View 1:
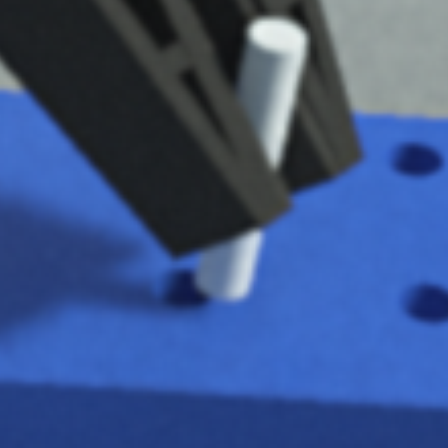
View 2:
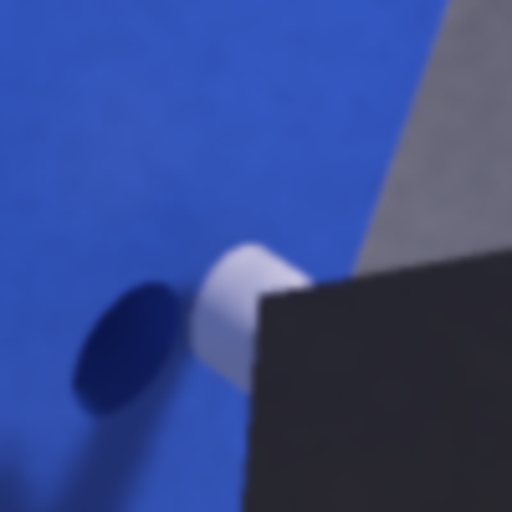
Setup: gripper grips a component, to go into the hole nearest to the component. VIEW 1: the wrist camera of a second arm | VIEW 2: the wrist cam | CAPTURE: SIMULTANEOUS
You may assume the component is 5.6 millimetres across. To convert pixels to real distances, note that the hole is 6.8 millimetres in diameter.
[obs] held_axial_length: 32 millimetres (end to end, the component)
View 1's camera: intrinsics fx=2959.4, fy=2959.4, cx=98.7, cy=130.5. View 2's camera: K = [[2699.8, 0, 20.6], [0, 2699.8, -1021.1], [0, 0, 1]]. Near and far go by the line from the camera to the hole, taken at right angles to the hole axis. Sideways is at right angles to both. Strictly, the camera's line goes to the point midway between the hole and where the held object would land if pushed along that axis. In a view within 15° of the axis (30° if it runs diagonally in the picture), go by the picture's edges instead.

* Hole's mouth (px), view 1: (183, 287)
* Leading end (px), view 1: (221, 282)
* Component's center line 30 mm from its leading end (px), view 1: (275, 50)
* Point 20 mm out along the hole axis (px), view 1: (198, 136)
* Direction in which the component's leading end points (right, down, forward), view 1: [-0.15, 0.81, 0.57]
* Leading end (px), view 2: (232, 304)
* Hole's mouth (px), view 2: (127, 348)
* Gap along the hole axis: 0.0030 m
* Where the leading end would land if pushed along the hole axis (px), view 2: (189, 268)
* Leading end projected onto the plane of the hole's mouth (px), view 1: (219, 305)

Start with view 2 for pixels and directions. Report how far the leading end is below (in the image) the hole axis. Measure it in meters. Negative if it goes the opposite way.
-0.0046

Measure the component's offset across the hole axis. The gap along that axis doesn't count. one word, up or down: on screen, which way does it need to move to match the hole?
down

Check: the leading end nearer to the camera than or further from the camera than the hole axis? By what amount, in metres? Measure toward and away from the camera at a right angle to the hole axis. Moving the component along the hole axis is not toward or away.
Further, 0.0004 m
